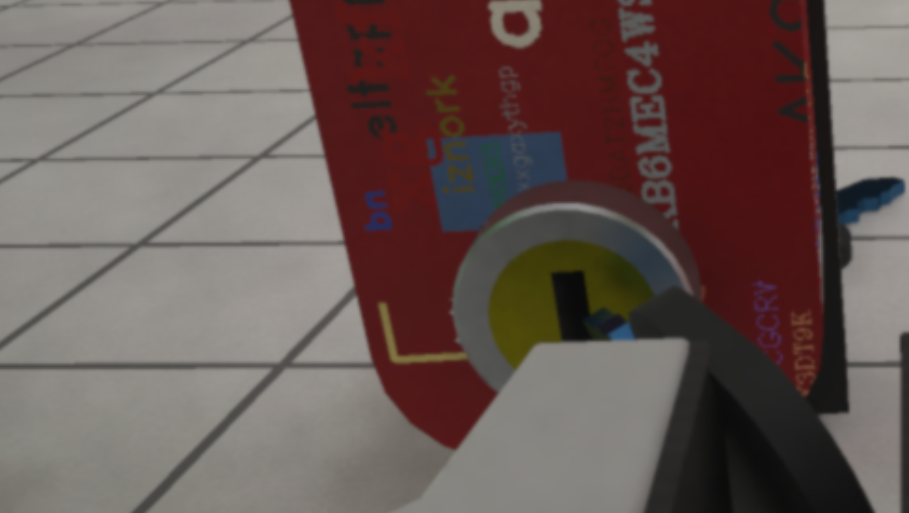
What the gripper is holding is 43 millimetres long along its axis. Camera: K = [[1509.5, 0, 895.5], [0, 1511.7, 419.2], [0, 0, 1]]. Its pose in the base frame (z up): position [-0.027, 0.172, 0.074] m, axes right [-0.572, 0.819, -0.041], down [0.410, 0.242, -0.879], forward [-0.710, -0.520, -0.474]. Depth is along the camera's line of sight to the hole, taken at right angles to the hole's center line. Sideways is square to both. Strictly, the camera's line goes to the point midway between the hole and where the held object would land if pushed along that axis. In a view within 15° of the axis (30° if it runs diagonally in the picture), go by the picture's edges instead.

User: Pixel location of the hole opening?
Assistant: [574, 319]
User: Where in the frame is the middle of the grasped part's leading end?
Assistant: [599, 325]
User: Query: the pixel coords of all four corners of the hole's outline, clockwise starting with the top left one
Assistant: [550, 272], [583, 270], [598, 365], [565, 367]
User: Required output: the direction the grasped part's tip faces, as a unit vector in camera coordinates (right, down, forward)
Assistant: [-0.51, -0.38, 0.77]
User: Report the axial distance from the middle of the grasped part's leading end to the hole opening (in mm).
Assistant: 5.1 mm
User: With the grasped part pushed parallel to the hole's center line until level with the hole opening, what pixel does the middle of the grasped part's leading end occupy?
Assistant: [607, 298]
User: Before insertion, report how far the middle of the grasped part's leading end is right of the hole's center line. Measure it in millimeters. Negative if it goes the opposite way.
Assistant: 1.9
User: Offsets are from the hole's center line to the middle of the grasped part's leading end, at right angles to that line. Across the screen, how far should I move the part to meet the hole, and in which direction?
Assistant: 1.9 mm to the left
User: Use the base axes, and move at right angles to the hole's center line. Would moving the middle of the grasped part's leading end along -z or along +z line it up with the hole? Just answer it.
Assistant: -z
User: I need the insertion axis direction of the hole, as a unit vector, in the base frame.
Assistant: [-0.79, -0.61, 0.00]
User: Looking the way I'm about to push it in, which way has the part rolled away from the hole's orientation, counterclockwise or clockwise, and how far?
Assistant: Counterclockwise, 18.6°.
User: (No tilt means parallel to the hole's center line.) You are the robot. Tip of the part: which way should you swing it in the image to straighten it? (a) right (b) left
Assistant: a
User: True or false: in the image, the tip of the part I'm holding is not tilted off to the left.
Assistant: False
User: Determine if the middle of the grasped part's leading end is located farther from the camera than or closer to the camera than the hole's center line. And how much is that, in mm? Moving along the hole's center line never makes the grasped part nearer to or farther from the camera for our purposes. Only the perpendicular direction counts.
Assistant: Closer, 2.7 mm
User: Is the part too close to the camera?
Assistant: Yes.
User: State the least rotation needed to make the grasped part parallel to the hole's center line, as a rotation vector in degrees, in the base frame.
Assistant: [-1, 1, -28]
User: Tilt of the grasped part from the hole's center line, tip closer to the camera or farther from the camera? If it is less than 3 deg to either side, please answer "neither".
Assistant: Farther
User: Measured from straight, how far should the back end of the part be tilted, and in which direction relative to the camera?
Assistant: 12.8°, away from the camera
